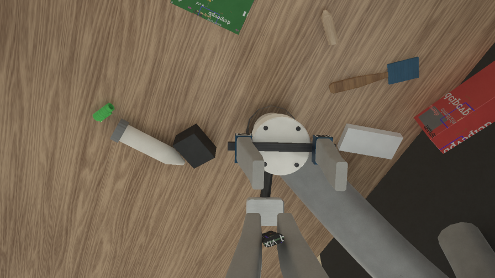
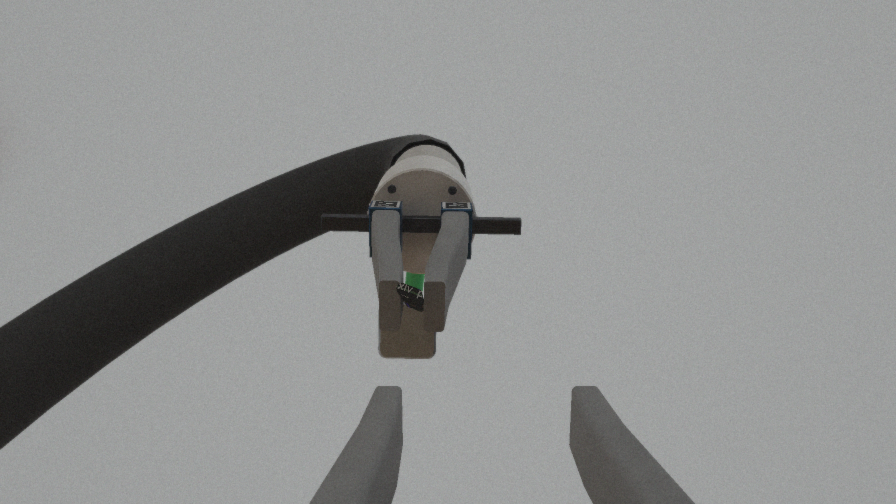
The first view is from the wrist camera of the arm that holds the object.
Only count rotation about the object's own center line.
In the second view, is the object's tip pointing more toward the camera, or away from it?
Toward
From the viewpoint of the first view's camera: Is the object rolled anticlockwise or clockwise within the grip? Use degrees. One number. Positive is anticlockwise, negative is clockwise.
20
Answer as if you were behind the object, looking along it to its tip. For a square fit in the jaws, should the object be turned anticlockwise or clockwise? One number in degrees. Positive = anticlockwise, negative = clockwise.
-20
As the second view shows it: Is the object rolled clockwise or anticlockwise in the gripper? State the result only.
Clockwise
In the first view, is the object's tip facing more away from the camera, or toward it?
Away
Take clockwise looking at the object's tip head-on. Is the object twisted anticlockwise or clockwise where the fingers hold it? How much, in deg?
Clockwise, 20°
